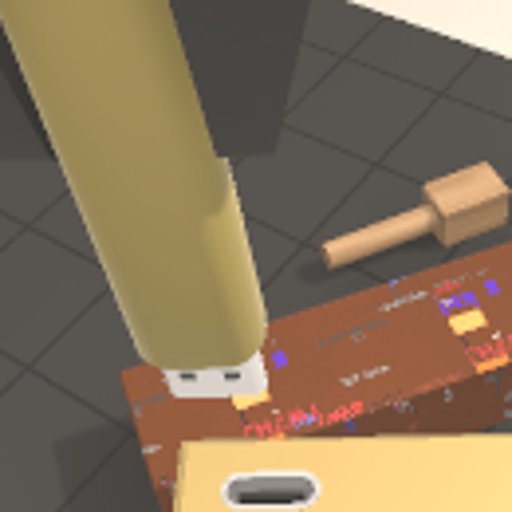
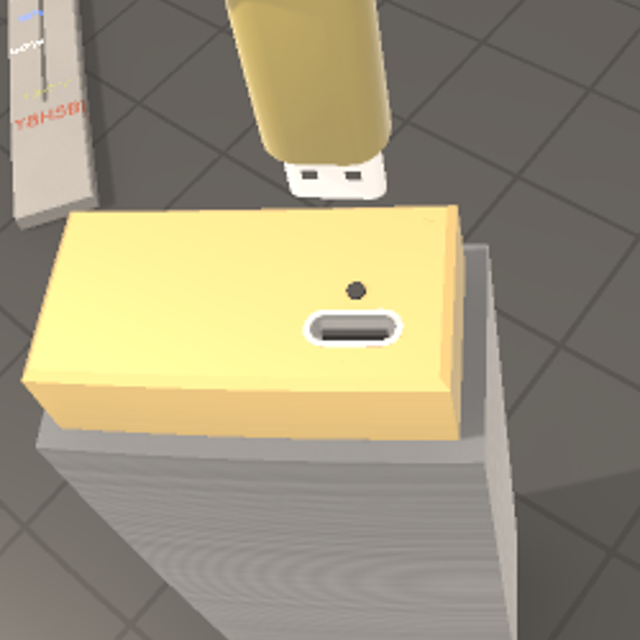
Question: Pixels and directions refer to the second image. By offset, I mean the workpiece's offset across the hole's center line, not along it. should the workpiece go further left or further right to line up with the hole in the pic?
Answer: further left
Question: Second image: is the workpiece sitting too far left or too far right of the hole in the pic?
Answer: too far right
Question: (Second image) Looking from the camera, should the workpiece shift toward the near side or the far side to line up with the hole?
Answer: Near side
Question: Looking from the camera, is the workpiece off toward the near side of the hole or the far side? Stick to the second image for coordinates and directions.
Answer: Far side
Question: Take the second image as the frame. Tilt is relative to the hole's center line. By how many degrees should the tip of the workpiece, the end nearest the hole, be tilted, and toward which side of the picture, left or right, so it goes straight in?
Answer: 2° to the right
